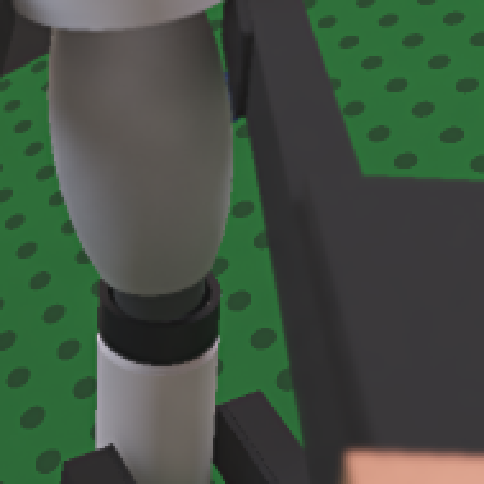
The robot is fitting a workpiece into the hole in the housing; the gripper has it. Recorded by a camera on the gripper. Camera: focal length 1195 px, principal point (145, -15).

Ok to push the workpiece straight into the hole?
Not yet. Swing the workpiece's back end 7° right, pivoting on its leading end. Move the workpiece 2.8 mm away from the camera. Then slide it straight in.
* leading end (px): (160, 294)
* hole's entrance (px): (159, 289)
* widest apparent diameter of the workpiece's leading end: 86 px
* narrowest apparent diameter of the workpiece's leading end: 51 px
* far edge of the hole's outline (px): (160, 260)
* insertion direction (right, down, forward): [-0.02, 0.94, 0.35]
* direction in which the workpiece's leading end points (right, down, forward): [0.10, 0.93, 0.35]
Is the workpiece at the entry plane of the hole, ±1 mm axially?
yes
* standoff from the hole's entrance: 1.0 mm
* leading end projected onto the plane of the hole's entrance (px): (159, 299)
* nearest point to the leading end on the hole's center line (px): (159, 283)
